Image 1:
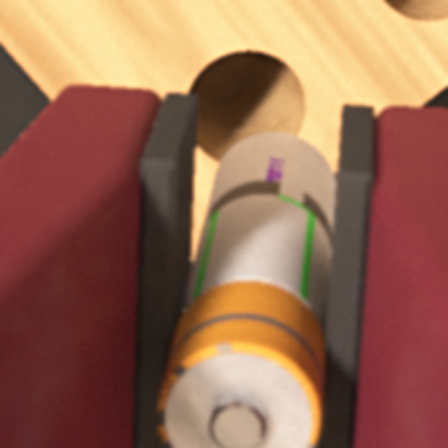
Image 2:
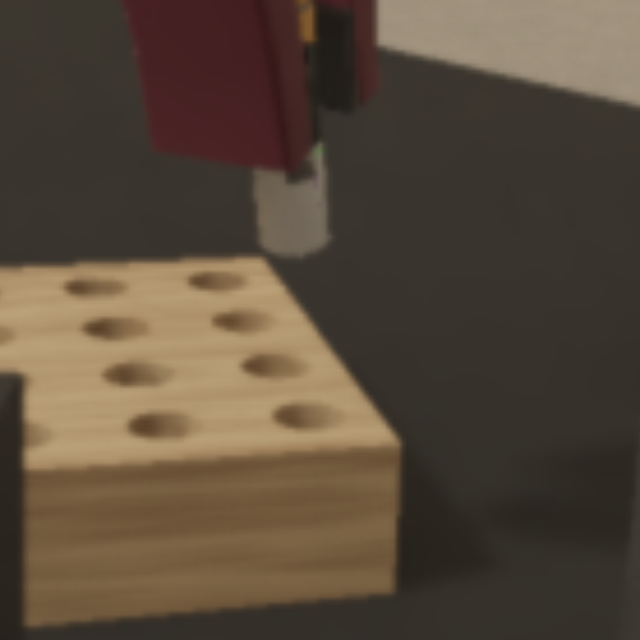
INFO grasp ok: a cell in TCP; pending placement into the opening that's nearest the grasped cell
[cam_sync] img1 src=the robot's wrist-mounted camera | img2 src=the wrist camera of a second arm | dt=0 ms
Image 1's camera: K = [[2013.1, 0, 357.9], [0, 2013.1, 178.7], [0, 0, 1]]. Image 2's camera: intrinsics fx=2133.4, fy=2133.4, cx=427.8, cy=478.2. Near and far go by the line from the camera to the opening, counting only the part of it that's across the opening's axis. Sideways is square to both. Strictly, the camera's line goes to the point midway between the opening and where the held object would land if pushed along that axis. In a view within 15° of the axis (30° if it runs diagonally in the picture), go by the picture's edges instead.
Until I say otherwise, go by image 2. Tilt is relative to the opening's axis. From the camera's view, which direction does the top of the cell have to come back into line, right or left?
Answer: Right
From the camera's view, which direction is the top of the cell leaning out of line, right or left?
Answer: Left
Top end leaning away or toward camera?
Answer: toward
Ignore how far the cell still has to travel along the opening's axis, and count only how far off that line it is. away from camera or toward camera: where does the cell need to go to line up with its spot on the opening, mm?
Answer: away from camera, 1 mm
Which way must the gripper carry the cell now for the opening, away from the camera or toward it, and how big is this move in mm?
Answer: Away from the camera, 1 mm.
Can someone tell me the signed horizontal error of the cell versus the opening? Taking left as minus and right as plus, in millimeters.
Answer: -3 mm
